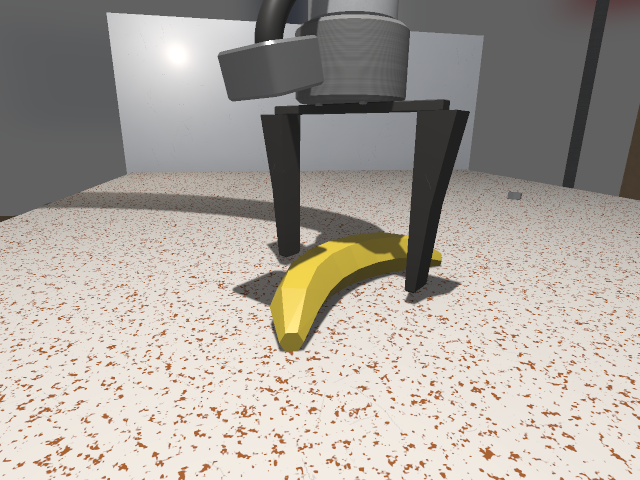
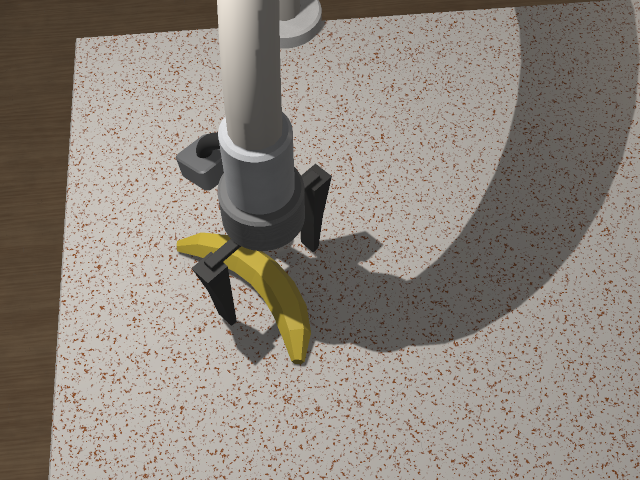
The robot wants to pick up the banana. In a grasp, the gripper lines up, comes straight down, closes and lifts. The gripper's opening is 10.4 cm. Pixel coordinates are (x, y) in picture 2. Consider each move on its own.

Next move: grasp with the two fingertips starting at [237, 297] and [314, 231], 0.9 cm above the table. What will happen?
It's held firmly, and lifts cleanly.

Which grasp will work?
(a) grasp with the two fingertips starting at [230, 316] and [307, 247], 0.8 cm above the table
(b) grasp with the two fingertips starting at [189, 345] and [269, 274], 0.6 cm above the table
(a)
